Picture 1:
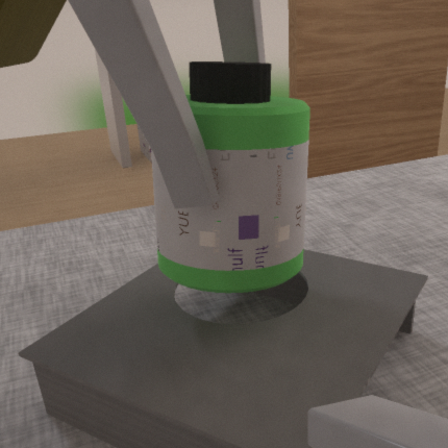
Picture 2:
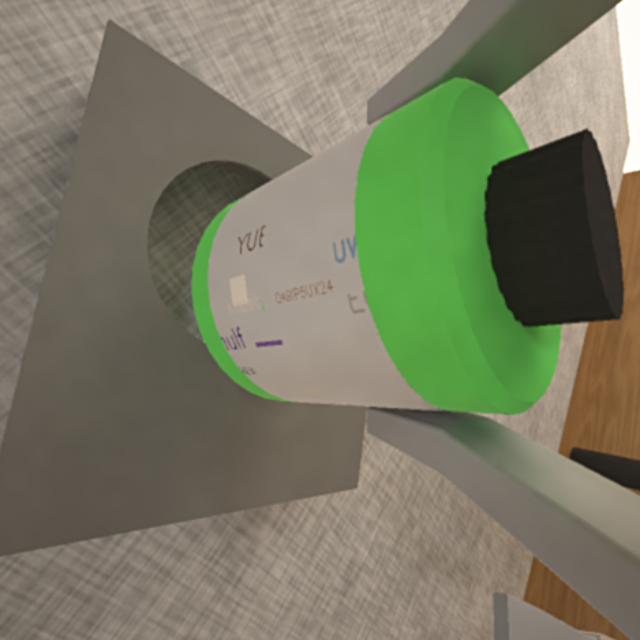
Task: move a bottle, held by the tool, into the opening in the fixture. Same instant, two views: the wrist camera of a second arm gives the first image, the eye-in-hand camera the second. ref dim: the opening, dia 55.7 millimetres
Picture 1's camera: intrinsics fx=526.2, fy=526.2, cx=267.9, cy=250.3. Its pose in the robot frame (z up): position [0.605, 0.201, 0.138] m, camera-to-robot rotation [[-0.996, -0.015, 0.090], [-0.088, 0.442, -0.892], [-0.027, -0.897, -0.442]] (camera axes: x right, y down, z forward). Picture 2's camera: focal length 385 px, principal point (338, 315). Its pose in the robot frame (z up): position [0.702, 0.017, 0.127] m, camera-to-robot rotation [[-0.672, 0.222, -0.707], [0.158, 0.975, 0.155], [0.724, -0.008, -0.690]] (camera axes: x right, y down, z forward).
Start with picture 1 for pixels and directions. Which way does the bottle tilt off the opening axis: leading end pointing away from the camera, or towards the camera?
Towards

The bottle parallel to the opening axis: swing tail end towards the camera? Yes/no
Yes
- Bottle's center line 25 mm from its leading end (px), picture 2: (354, 281)
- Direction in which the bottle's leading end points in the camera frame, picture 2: [-0.73, 0.11, 0.67]

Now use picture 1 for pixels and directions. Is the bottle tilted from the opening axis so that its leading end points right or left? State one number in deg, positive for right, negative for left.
-3

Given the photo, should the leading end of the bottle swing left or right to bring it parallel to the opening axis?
Right

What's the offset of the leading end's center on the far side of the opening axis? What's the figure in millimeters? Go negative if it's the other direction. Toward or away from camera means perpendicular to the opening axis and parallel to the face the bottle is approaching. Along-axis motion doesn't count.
-12.2

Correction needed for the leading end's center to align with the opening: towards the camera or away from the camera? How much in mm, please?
12.2 mm away
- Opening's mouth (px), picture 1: (241, 286)
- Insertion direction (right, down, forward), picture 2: [-0.72, 0.01, 0.69]
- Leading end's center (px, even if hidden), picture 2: (284, 297)
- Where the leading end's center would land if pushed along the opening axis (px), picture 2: (249, 299)
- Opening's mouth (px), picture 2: (244, 257)
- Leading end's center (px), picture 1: (231, 264)
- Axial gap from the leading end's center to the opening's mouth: 16.9 mm
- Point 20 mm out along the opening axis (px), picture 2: (287, 248)
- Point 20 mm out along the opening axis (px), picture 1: (238, 242)
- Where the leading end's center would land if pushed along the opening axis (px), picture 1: (233, 302)
